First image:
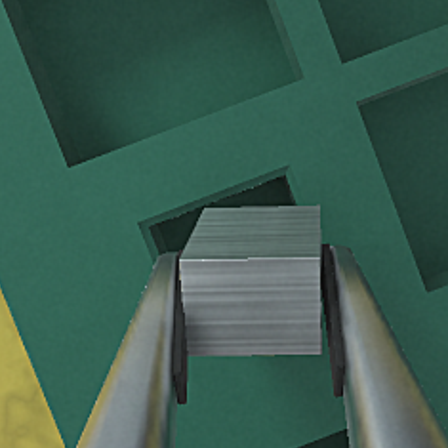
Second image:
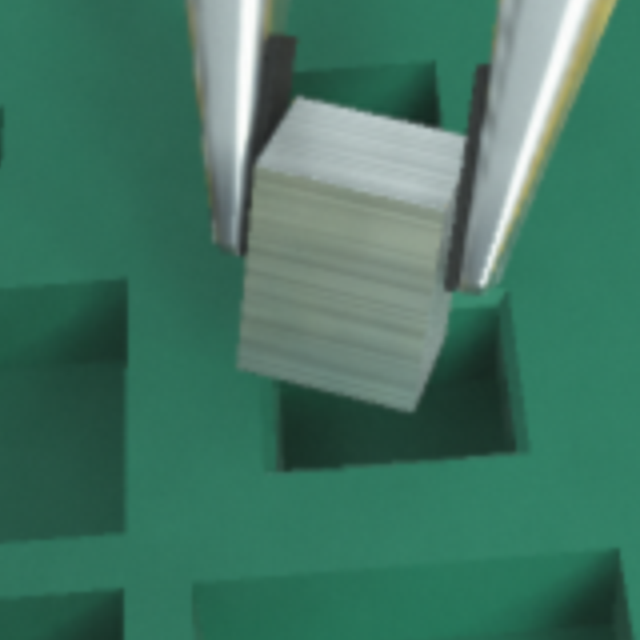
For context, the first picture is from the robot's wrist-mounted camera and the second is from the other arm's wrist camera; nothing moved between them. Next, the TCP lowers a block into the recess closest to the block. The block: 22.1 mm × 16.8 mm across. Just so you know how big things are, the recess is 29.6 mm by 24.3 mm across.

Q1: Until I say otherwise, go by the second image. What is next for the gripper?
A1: Swing the block's rear end 10° left and 13° to the near side, pivoting on its leading end. Twist it 19° counterclockwise, as seen from its rear end. Move the block 5.5 mm right. Then slide it straight in.
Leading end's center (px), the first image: (264, 248)
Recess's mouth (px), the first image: (238, 257)
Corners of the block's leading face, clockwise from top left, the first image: (204, 208), (320, 205), (322, 287), (210, 289)
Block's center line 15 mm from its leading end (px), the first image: (258, 276)
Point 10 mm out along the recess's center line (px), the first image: (237, 261)
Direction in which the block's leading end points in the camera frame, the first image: [0.05, -0.32, 0.95]
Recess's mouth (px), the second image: (389, 378)
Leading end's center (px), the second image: (342, 352)
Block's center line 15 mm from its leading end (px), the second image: (355, 251)
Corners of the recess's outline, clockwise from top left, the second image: (269, 315), (497, 297), (516, 445), (275, 464)
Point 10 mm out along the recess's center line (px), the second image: (385, 326)
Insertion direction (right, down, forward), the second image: [0.04, 0.60, 0.80]
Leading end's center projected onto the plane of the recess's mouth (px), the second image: (345, 383)
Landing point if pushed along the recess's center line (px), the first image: (263, 246)
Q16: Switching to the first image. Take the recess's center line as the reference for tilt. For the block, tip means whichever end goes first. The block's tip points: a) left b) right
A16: b
